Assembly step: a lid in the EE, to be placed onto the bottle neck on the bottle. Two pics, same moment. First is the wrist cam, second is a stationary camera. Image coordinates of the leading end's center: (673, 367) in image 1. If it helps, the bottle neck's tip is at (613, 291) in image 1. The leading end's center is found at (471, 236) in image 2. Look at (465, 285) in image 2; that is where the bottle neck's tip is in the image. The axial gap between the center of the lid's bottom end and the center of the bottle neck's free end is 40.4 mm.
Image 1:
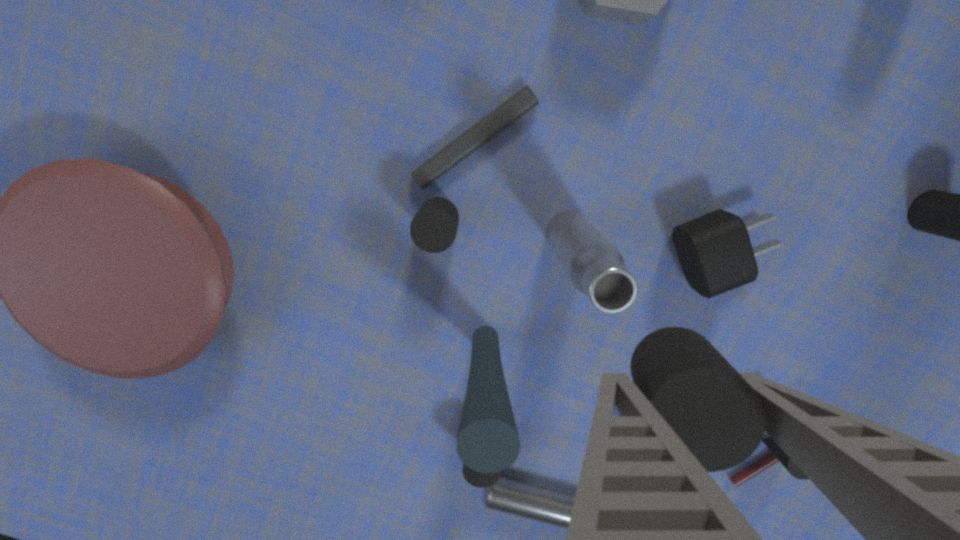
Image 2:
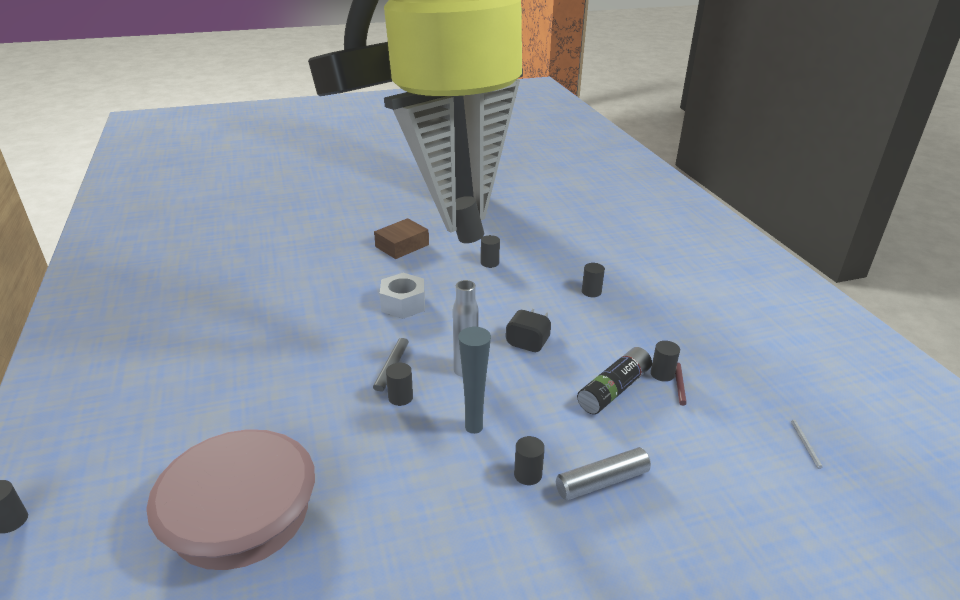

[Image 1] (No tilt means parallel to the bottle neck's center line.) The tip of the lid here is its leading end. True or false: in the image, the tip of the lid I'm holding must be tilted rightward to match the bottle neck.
False
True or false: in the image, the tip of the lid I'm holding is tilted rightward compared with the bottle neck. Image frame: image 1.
True
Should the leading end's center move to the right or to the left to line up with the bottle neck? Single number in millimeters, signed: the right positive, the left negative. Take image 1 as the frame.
-3
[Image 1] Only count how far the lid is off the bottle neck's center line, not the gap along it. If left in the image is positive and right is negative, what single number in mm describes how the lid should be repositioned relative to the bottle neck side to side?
+3 mm
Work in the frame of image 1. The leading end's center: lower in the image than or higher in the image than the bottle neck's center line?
lower
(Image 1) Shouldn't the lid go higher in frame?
Yes
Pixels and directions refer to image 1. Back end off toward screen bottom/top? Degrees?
Toward screen top, 9°
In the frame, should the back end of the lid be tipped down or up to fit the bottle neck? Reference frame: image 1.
down
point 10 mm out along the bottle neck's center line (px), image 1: (623, 303)
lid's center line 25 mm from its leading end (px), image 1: (703, 417)
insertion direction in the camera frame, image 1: [0.00, -0.30, 0.95]
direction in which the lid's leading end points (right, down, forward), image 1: [0.19, -0.15, 0.97]
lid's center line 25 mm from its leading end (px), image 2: (462, 204)
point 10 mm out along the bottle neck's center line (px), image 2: (465, 273)
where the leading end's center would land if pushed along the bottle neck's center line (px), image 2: (471, 285)
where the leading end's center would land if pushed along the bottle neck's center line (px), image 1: (622, 300)
